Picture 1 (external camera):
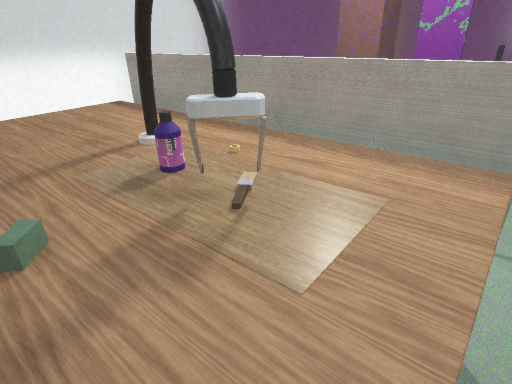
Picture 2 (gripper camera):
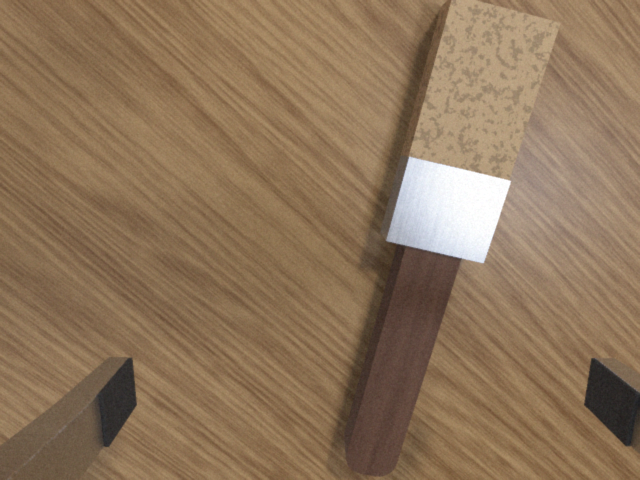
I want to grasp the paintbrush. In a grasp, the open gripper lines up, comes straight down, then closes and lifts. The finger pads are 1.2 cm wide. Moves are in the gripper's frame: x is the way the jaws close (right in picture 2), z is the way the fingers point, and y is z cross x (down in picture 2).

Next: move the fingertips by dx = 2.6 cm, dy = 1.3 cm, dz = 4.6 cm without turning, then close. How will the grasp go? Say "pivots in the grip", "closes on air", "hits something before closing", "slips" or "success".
success

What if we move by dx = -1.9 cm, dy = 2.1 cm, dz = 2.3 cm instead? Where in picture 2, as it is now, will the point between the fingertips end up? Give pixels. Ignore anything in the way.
(285, 403)

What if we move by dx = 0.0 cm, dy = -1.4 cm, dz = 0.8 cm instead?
(360, 310)

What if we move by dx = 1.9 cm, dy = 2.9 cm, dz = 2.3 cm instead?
(414, 428)
